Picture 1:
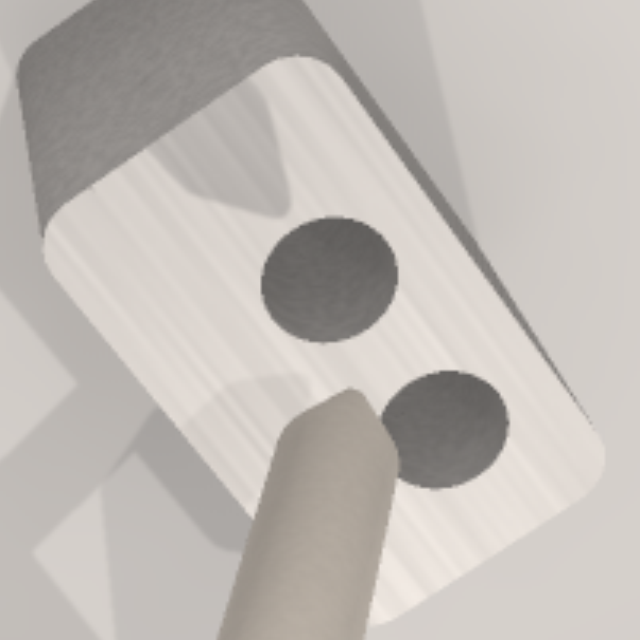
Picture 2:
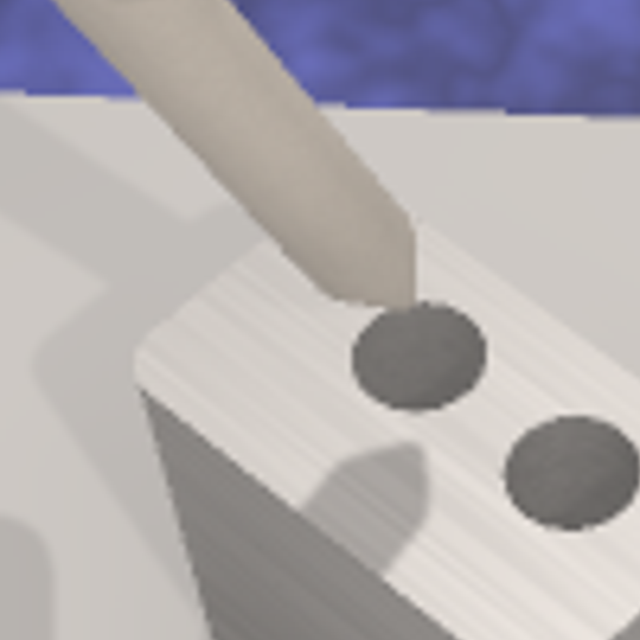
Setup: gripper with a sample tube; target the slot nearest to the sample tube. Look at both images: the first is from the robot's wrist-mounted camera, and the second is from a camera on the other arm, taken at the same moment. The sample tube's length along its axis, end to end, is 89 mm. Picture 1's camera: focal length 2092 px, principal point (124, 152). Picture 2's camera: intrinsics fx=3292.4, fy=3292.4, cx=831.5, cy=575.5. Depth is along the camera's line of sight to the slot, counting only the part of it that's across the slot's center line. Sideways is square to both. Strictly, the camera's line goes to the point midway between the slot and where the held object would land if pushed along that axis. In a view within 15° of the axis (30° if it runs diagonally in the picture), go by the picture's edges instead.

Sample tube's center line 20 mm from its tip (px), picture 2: (302, 182)
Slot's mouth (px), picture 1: (329, 280)
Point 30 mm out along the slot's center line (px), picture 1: (407, 451)

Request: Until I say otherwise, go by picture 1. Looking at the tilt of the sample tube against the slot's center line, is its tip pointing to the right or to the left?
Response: Right

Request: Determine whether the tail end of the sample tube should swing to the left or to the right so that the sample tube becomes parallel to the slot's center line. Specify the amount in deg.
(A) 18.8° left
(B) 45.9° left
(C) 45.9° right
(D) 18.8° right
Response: D
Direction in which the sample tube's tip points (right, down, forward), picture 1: [0.23, -0.41, 0.88]
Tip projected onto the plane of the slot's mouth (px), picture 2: (419, 395)
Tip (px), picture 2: (403, 298)
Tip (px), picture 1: (352, 401)
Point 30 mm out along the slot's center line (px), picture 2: (384, 138)

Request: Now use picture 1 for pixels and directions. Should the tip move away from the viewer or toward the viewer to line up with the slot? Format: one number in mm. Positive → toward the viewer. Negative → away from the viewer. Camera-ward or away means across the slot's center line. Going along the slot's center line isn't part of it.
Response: 3.6

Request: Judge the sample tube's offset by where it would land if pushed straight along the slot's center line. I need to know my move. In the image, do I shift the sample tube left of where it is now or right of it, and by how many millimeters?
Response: Right of it, 2.3 mm

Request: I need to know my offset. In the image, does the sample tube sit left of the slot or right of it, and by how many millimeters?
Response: Left of it, 2.3 mm
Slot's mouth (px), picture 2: (419, 356)
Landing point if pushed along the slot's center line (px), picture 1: (319, 324)

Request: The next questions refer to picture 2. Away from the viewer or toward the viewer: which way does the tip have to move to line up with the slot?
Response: Away

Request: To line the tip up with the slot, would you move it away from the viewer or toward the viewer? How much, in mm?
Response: 4.2 mm away
